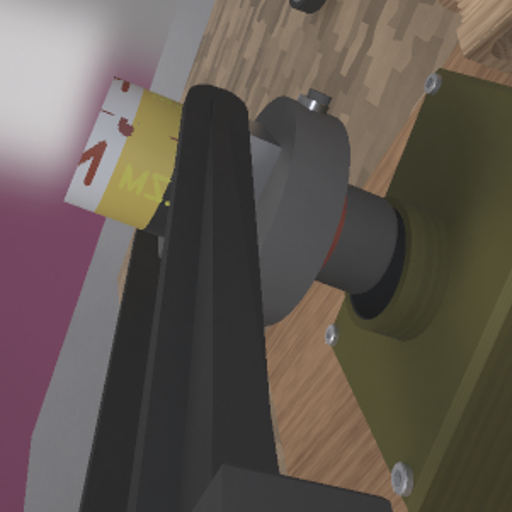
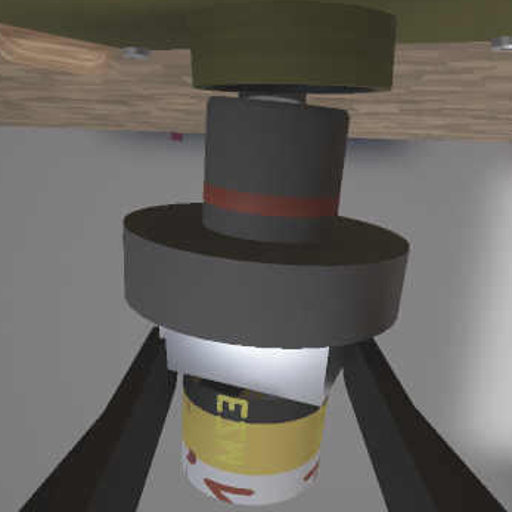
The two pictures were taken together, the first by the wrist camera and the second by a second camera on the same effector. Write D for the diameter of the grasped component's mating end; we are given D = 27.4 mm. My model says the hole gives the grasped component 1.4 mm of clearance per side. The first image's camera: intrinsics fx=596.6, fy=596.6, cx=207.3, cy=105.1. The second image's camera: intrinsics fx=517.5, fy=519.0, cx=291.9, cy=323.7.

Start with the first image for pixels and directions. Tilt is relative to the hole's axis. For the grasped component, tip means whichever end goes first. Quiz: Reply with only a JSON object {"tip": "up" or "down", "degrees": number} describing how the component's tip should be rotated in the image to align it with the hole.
{"tip": "up", "degrees": 4}

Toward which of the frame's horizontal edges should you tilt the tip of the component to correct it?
Toward the top edge

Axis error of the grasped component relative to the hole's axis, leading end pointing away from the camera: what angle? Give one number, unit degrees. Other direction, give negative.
3

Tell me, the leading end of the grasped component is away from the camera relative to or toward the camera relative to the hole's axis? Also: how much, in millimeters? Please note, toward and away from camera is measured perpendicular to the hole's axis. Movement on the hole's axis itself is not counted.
Away, 1 mm
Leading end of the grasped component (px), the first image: (369, 246)
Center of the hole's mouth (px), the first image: (375, 261)
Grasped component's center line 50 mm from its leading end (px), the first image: (202, 181)
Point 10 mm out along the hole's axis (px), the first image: (341, 250)
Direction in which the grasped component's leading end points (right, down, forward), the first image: [0.91, 0.37, 0.16]
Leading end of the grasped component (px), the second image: (279, 103)
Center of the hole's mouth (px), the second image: (292, 89)
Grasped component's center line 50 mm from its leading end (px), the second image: (260, 343)
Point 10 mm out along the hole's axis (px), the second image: (291, 146)
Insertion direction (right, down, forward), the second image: [0.01, -0.93, -0.37]
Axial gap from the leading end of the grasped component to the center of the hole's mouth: 2 mm
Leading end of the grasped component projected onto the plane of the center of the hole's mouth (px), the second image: (279, 90)
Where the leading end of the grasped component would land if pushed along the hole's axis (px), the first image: (377, 248)
